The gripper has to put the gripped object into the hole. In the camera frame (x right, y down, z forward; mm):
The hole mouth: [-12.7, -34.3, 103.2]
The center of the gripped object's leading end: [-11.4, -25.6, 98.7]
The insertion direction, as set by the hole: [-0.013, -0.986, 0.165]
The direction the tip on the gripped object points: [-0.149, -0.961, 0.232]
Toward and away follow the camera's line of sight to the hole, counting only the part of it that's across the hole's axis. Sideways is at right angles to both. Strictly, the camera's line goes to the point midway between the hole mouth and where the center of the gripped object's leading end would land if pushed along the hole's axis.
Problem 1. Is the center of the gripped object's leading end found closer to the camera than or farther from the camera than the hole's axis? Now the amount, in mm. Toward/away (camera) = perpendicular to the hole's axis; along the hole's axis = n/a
3.2 mm closer
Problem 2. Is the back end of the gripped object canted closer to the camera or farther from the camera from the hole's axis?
closer
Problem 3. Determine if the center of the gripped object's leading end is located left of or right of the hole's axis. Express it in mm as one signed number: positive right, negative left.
0.8
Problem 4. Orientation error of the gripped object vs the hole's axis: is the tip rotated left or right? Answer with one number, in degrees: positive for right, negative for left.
-7
